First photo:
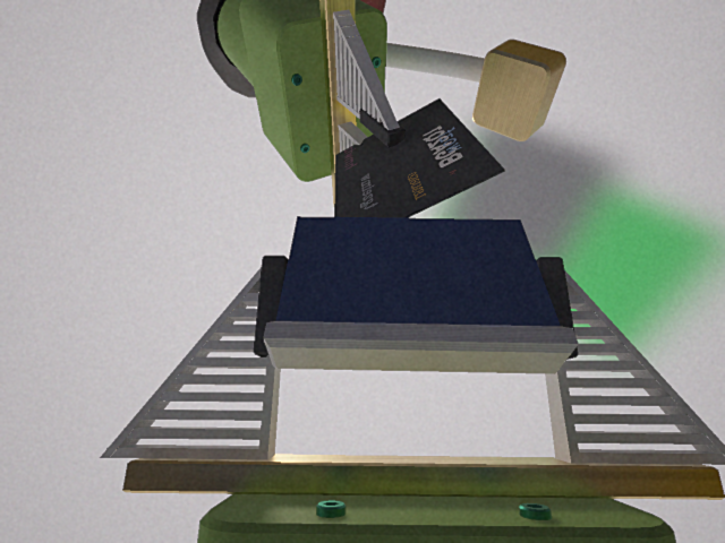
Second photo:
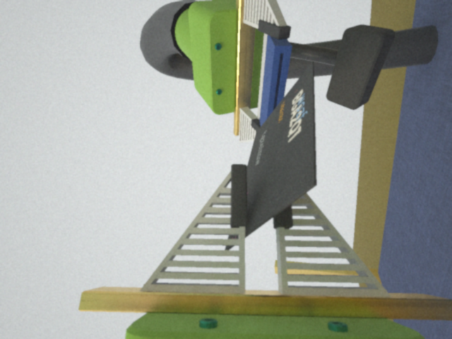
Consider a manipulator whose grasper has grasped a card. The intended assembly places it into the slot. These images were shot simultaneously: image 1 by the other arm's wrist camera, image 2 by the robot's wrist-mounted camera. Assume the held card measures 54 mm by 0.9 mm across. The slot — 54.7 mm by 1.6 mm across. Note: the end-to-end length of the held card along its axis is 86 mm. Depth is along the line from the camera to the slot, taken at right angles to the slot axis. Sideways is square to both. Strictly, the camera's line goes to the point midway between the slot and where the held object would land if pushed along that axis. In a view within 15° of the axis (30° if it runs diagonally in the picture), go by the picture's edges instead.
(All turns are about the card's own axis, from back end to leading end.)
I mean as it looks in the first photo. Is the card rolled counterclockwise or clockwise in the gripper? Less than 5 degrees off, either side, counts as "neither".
Counterclockwise

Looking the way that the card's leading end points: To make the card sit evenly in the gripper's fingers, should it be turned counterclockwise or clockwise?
Counterclockwise

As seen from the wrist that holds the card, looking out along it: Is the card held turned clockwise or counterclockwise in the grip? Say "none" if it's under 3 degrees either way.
Clockwise

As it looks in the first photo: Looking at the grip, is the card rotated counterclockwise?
Yes
